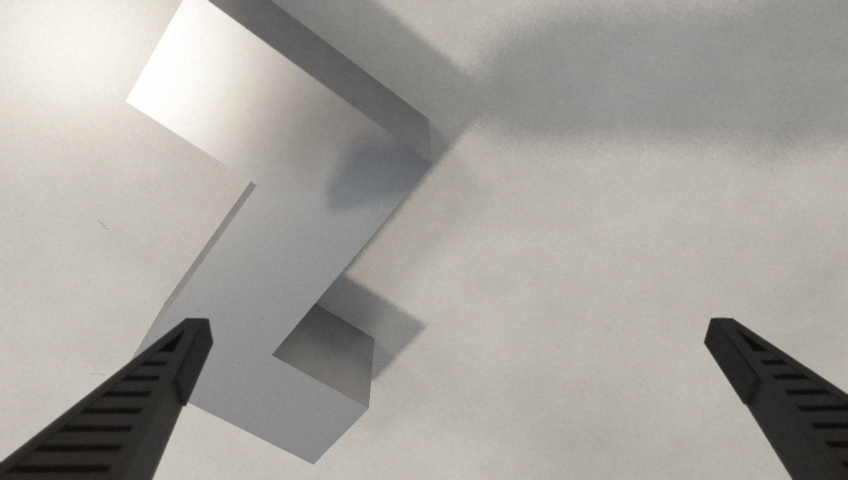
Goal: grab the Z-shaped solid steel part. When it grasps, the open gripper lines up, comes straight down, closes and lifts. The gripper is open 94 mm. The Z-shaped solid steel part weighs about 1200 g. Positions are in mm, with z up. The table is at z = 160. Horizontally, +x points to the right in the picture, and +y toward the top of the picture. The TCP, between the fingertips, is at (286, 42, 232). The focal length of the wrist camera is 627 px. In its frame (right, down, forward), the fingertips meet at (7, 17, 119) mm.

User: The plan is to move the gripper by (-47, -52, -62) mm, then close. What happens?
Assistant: It swings in the fingers, since they grip too far from its center of mass.

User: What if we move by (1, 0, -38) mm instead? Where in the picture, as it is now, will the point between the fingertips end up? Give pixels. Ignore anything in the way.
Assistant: (455, 233)

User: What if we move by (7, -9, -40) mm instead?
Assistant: (475, 260)

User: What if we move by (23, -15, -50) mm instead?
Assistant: (532, 260)

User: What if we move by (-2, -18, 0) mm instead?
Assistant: (447, 402)
